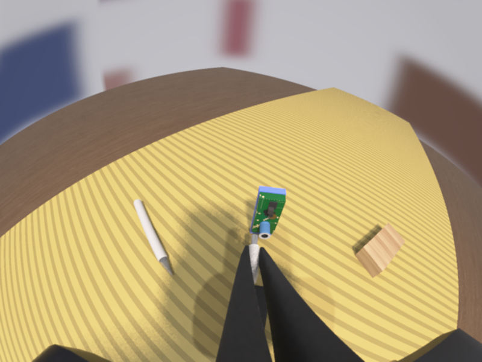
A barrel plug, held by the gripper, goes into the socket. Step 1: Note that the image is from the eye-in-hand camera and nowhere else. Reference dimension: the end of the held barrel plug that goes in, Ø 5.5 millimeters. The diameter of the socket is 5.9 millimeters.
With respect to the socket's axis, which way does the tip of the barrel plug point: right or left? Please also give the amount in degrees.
0°
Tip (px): x=254, y=235
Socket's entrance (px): x=264, y=236
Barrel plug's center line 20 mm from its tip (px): x=253, y=257
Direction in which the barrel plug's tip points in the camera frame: [0.09, -0.65, 0.75]
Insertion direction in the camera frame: [0.09, -0.65, 0.75]
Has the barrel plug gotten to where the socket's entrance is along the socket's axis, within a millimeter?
Yes
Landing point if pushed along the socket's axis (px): x=254, y=235
